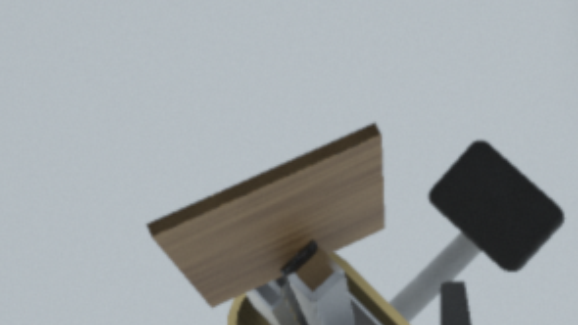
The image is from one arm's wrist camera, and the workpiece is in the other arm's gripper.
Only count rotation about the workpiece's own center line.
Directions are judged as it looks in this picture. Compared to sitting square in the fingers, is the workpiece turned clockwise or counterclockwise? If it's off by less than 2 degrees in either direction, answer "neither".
clockwise
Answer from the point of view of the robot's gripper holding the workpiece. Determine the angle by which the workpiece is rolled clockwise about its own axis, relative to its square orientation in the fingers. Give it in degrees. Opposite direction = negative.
-18.7
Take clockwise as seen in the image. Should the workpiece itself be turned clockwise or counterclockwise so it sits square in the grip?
counterclockwise
